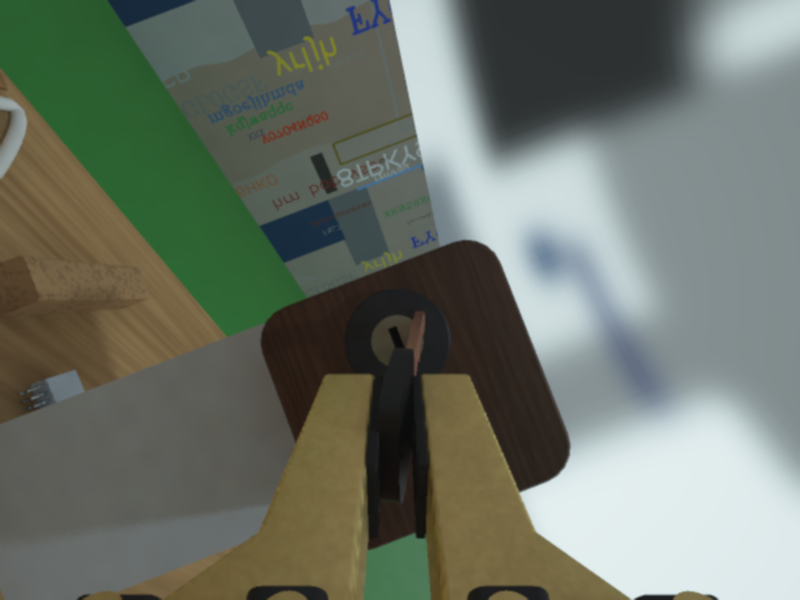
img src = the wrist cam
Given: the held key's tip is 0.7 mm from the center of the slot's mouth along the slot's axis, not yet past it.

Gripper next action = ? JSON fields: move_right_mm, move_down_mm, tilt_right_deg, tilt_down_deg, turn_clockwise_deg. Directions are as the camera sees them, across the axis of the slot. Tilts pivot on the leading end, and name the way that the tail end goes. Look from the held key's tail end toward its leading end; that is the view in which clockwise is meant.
{"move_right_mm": -6.0, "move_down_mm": 5.5, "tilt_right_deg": 8, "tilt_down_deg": -23, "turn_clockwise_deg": -22}
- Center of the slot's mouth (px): [397, 341]
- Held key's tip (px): [420, 319]
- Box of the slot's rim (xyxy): [387, 325, 407, 357]
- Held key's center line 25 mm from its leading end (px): [409, 371]
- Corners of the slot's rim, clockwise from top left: [387, 328], [396, 325], [407, 353], [398, 357]
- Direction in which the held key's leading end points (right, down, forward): [0.15, -0.36, 0.92]
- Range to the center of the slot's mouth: 10.8 cm
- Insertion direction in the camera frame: [0.01, 0.03, 1.00]
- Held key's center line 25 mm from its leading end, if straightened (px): [427, 323]
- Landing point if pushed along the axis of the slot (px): [420, 319]
